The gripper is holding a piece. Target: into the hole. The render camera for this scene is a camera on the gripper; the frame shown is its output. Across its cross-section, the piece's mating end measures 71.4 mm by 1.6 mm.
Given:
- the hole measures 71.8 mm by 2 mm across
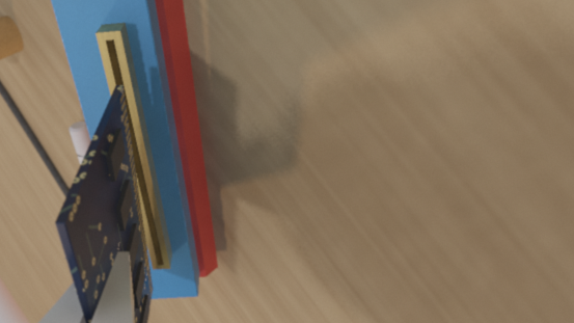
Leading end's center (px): (137, 203)
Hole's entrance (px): (139, 170)
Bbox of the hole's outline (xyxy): [106, 44, 163, 262]
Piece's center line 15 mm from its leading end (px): (126, 246)
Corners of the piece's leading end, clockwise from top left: (116, 90), (123, 90), (152, 285), (147, 285)
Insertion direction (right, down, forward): [0.01, -0.54, 0.84]
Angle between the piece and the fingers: 14 degrees
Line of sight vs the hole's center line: 37 degrees
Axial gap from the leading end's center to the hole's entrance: 5 mm
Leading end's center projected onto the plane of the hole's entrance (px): (140, 193)
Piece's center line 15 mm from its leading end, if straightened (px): (127, 244)
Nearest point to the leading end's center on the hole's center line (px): (136, 180)
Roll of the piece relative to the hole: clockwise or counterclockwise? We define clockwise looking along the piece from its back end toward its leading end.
Clockwise
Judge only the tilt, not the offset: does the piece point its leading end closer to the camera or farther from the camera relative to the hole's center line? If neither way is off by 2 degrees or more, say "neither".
Closer
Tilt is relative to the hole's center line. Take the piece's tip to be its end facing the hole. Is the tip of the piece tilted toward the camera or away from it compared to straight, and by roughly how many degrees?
Toward the camera, 4°
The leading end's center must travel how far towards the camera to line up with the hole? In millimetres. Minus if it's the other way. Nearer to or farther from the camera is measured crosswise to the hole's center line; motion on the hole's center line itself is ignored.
8
